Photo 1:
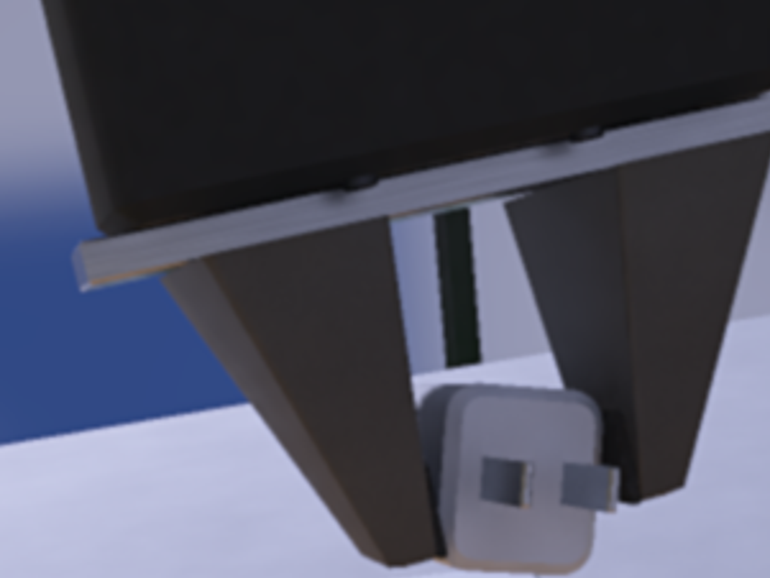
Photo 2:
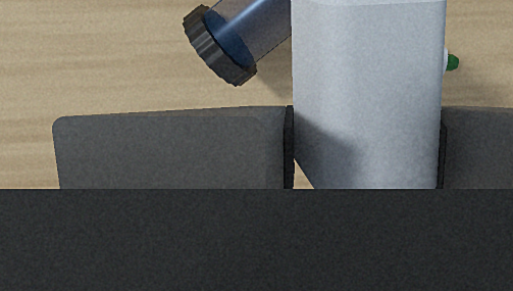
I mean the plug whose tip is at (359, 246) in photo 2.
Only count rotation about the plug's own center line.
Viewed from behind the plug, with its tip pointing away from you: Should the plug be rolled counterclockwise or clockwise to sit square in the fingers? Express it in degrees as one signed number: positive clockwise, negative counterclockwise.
17.8
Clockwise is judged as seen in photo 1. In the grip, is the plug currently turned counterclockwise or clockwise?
clockwise
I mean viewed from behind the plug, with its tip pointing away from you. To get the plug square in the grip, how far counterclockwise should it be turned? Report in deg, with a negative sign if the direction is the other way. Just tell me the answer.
-17.8
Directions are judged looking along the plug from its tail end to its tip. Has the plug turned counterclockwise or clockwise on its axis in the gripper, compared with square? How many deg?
counterclockwise, 17.8°
